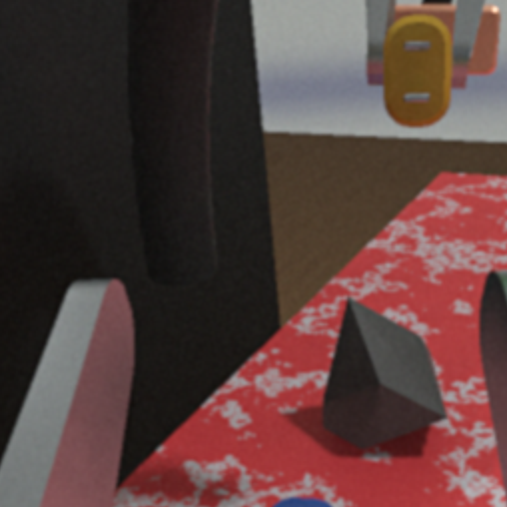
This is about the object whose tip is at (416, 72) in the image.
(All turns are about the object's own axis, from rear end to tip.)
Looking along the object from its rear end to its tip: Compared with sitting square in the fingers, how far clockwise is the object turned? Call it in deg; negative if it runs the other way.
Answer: 4
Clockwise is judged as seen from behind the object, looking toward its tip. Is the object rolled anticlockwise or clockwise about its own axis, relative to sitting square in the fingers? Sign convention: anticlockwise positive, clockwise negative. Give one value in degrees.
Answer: -4
